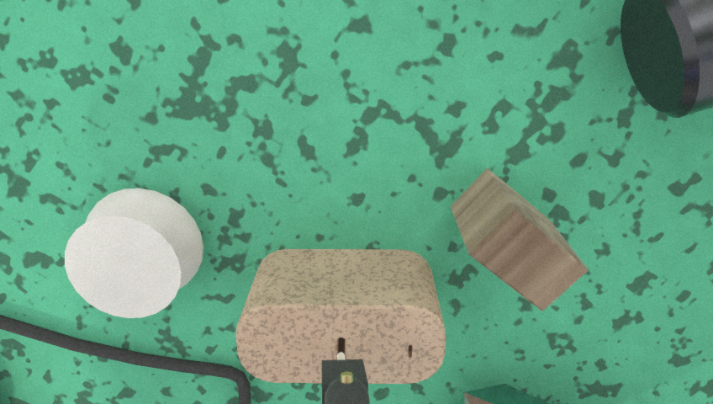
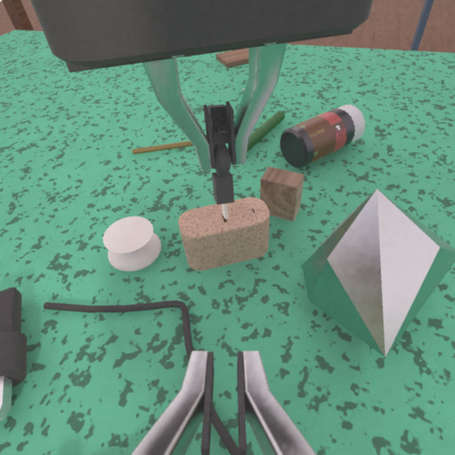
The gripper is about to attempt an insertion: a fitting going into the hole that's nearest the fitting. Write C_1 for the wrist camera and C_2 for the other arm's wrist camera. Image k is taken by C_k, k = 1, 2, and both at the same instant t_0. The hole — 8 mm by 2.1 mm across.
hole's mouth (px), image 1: [341, 350]
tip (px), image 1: [341, 366]
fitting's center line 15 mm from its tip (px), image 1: [343, 388]
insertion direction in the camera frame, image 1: [0.01, -0.37, 0.93]
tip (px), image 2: [225, 216]
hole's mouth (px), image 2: [224, 217]
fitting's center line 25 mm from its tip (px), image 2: [222, 175]
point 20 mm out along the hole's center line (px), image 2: [222, 191]
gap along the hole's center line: 0.0031 m
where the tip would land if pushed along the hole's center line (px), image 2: [225, 220]
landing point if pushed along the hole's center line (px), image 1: [341, 358]
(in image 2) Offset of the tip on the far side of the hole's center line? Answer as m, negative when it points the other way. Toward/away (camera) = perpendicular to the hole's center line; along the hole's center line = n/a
-0.0025
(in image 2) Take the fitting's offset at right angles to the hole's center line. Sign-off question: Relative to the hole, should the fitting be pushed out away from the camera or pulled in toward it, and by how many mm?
Out away from the camera, 2.5 mm
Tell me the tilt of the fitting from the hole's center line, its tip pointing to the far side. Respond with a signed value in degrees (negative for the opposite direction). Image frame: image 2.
-20
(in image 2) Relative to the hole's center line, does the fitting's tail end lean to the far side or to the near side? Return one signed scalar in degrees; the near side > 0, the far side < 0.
-20
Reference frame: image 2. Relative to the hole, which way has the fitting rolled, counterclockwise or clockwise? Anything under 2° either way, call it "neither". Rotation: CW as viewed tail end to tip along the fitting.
neither
